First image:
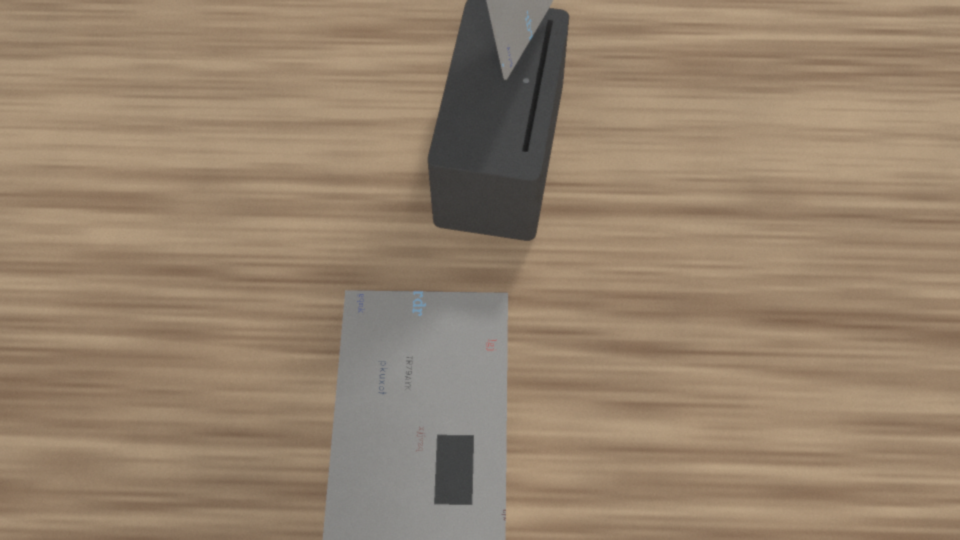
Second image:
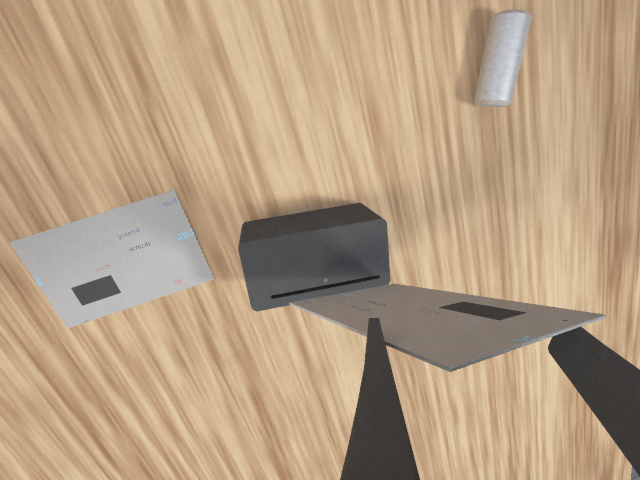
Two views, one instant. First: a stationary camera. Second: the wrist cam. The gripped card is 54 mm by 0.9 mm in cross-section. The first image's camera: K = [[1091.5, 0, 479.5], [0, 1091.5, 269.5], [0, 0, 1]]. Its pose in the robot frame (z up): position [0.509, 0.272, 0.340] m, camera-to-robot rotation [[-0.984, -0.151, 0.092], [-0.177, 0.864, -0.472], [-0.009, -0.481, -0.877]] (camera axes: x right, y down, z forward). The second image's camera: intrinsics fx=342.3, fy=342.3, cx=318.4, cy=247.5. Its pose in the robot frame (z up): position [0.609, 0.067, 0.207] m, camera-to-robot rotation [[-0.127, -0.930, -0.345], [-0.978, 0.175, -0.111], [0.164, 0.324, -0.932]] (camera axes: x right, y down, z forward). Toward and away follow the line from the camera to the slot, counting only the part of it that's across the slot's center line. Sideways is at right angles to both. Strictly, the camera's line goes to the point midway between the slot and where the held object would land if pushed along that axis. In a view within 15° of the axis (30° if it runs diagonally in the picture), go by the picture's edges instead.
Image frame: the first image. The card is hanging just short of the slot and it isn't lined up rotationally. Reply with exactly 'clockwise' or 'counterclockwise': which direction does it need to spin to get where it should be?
counterclockwise

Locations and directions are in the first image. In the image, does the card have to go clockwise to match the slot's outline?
No.

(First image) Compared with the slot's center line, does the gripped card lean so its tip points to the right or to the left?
Right

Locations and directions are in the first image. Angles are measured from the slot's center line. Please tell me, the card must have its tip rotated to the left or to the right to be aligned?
To the left.

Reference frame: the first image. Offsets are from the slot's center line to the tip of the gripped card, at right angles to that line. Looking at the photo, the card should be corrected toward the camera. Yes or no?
Yes

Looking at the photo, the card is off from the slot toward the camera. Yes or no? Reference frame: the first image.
No

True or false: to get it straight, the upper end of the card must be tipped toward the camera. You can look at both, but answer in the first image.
True

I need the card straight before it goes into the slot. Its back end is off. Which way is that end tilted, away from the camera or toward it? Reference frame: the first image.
Away from the camera.

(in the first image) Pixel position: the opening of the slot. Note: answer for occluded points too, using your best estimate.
(538, 83)

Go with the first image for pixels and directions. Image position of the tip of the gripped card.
(532, 34)

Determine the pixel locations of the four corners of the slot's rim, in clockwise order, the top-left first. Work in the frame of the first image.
(547, 20), (552, 21), (528, 150), (522, 149)

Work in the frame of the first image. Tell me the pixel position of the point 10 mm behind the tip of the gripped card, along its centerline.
(526, 5)

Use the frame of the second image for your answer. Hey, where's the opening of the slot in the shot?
(326, 286)

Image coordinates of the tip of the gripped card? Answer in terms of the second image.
(345, 293)

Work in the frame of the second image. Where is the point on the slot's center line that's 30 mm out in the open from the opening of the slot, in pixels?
(339, 318)

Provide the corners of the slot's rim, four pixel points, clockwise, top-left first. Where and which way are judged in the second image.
(271, 295), (378, 275), (379, 278), (272, 299)

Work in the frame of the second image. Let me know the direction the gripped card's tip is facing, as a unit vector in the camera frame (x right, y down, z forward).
[-0.43, 0.00, 0.90]

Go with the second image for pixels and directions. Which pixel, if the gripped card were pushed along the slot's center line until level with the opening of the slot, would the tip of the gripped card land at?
(337, 278)

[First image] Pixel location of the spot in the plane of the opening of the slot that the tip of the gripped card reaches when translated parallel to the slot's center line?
(530, 67)
